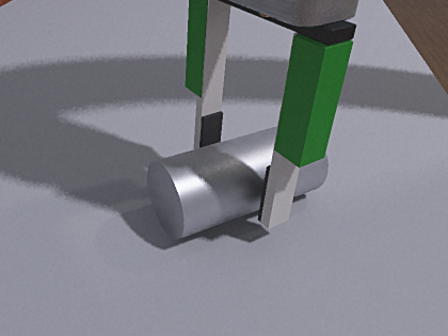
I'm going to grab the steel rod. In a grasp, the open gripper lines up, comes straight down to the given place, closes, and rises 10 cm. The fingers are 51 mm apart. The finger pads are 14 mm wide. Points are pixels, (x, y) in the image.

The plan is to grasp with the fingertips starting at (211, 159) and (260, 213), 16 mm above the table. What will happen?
It's held firmly, and lifts cleanly.
